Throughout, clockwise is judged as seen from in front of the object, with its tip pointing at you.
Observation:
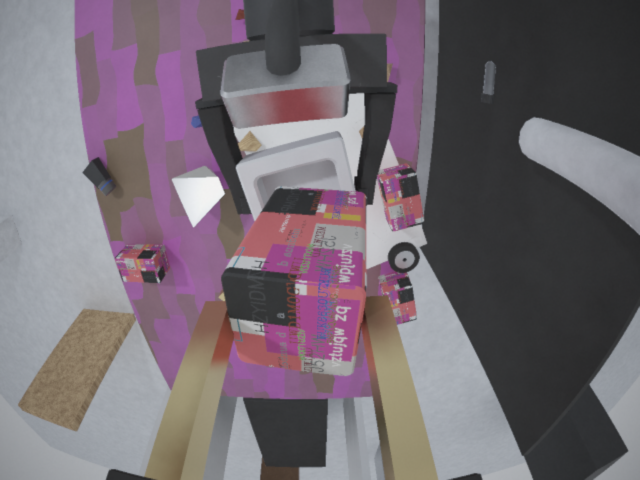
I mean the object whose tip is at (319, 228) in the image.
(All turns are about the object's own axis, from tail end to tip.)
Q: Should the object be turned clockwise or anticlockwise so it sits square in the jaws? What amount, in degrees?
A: clockwise, 3.6°
